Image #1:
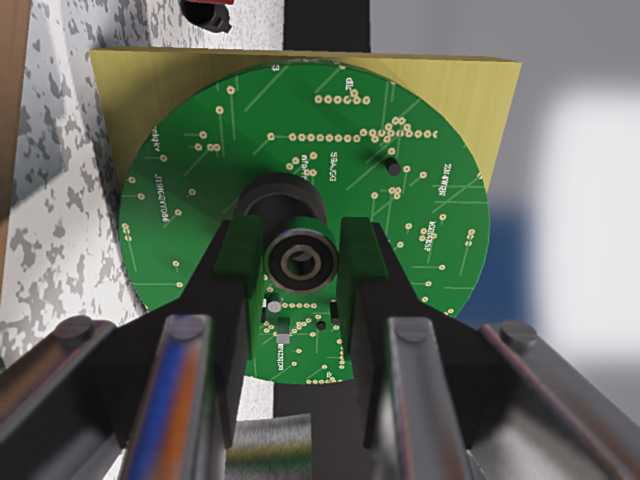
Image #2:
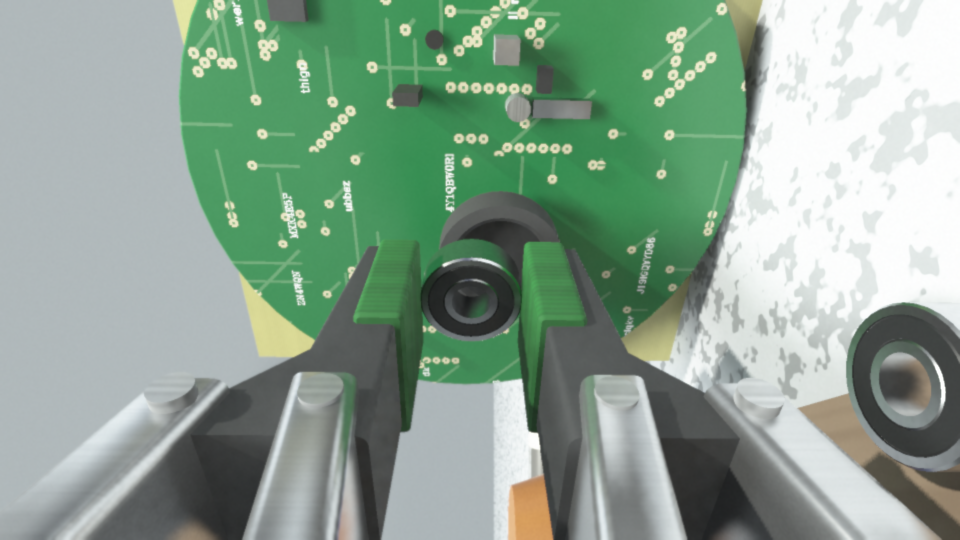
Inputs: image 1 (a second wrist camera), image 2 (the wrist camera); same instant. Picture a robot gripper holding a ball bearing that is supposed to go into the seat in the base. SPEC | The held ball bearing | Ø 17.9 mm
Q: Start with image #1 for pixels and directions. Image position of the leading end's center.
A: (300, 249)
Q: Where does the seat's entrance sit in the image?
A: (279, 227)
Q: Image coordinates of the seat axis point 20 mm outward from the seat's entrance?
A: (274, 270)
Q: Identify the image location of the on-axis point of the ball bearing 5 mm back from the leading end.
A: (300, 259)
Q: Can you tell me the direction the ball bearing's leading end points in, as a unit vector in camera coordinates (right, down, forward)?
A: [-0.02, -0.46, 0.89]
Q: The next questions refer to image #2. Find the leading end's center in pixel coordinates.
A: (471, 281)
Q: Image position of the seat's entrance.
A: (500, 264)
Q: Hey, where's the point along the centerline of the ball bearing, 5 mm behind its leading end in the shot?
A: (471, 296)
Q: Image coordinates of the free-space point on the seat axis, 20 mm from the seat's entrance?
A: (505, 321)
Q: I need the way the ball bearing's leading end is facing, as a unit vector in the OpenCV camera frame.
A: [-0.01, -0.53, 0.85]
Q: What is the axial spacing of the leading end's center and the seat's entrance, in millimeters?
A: 9
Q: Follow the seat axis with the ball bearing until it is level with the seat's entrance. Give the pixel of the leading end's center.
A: (472, 258)
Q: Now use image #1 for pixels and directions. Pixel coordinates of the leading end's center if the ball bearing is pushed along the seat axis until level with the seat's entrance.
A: (301, 232)
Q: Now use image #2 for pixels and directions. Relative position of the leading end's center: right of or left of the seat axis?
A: left
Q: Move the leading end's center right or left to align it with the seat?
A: right
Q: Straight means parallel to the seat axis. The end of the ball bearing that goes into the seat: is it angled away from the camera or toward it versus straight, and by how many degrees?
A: Toward the camera, 2°
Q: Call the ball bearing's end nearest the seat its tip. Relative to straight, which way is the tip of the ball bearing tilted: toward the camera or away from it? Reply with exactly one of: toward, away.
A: toward
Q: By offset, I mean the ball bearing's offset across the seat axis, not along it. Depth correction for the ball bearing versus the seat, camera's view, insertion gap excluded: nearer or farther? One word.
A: farther
